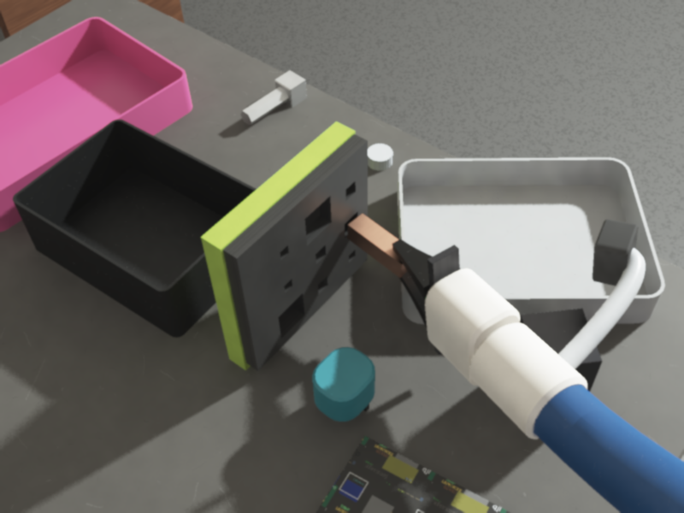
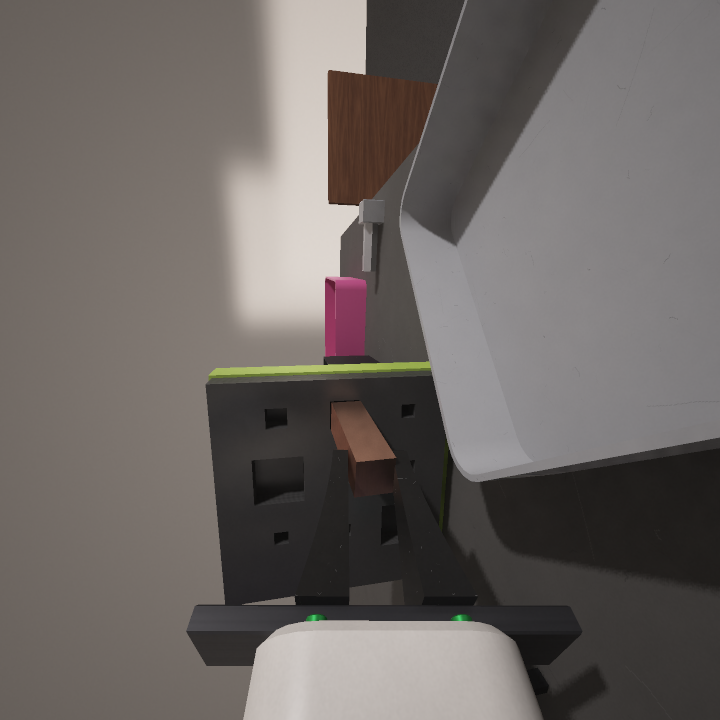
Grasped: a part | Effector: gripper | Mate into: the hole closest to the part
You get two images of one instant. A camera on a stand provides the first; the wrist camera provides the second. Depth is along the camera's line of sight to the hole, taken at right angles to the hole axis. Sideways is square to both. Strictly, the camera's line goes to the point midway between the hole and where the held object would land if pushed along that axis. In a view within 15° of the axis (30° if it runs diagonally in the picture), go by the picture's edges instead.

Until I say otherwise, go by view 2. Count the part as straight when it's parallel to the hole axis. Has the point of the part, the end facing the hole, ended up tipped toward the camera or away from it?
Toward the camera

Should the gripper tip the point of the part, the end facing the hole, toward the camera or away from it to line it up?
Away from it
